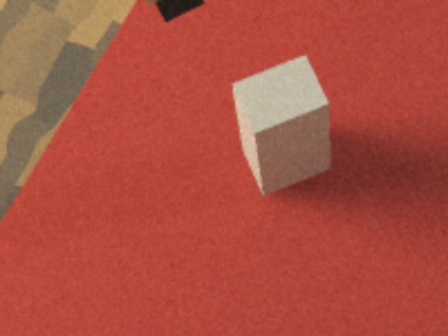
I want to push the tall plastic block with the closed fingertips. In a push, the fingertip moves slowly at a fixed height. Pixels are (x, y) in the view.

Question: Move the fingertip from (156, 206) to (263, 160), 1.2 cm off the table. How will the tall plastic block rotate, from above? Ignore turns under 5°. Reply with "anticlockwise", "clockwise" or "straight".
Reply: straight
